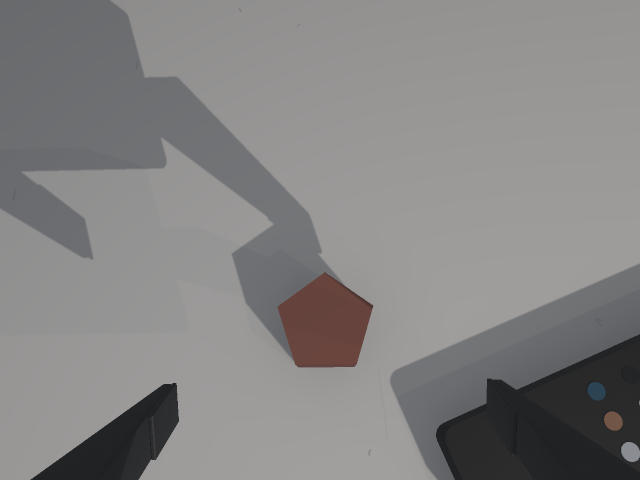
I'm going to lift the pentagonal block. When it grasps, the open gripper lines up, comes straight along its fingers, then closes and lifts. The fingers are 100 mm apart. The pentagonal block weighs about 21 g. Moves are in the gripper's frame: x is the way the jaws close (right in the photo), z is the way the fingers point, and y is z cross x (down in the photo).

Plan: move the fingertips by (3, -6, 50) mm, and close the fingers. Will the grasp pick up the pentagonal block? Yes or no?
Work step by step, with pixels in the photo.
Open fingertips: (219, 333) and (454, 329)
Their height above the table: 13 mm
Way in: clear.
The fingers overlap it by 13 mm from their tips.
Width at the pads: 36 mm
Once gripped, the pads press on it about 20° from head-on.
Weight: about 21 g
Center of mass: (325, 325)
The pads can hold that.
Answer: Yes
